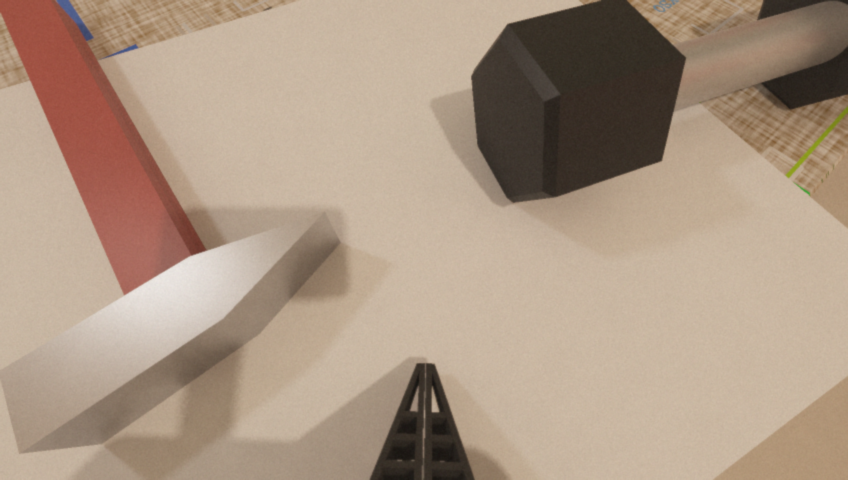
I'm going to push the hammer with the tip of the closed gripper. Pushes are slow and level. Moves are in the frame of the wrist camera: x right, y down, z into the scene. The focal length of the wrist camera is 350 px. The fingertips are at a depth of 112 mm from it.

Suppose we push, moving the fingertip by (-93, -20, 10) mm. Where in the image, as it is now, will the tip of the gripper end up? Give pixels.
(158, 300)

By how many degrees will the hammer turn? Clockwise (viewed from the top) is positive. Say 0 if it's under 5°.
0
